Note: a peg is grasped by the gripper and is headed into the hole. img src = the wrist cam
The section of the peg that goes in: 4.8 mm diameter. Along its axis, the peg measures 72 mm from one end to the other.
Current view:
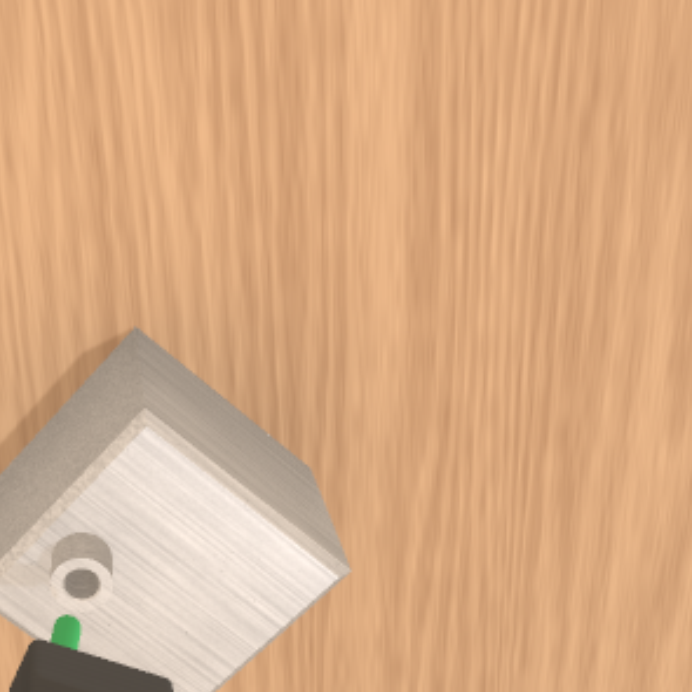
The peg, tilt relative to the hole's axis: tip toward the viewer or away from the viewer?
Away
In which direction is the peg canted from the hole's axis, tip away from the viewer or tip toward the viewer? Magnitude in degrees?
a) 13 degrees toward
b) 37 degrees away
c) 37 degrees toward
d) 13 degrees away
d
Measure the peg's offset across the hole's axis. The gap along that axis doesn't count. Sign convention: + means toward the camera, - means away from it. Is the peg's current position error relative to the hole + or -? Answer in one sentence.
The error is +.
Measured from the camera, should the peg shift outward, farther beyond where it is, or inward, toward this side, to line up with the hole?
Outward
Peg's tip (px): (67, 627)
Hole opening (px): (81, 585)
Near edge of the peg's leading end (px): (68, 614)
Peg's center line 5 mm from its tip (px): (65, 638)
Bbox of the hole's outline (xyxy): [64, 570, 99, 600]
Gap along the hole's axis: 15.0 mm
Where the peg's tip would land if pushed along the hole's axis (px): (68, 581)
